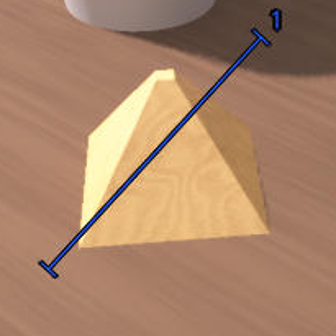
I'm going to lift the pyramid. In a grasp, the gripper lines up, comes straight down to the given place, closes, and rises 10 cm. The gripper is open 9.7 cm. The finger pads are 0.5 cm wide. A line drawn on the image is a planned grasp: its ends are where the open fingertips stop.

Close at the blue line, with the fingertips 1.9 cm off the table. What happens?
It slips out of the fingers as they lift.
